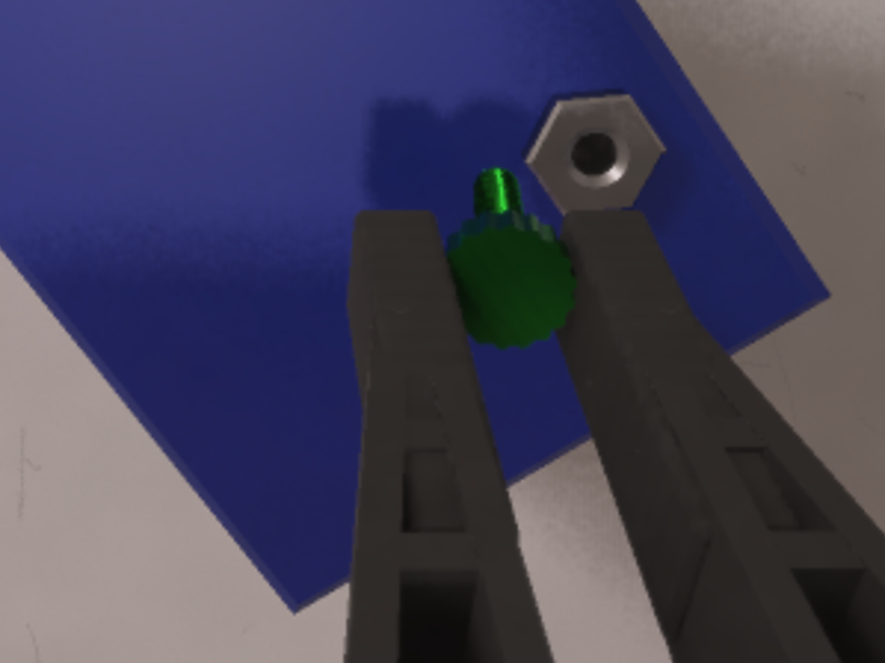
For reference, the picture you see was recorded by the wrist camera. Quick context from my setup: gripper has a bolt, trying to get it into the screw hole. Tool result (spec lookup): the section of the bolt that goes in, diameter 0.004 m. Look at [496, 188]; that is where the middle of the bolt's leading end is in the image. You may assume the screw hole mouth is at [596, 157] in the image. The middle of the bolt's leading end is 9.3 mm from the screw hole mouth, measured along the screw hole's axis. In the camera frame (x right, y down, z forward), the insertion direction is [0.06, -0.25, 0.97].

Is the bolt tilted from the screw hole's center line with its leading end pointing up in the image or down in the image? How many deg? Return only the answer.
up, 3 degrees
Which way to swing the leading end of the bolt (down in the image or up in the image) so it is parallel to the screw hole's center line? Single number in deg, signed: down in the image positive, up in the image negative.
3
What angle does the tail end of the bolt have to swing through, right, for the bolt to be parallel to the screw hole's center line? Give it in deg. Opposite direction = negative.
7
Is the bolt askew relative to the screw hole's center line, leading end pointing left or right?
right
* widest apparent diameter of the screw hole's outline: 47 px
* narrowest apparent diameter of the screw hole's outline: 43 px
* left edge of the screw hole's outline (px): [573, 156]
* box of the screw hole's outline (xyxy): [573, 135, 619, 179]
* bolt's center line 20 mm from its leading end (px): [506, 285]
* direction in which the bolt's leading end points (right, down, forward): [0.18, -0.29, 0.94]
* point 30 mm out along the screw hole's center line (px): [699, 278]
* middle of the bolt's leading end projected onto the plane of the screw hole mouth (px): [480, 157]
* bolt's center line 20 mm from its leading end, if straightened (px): [541, 274]
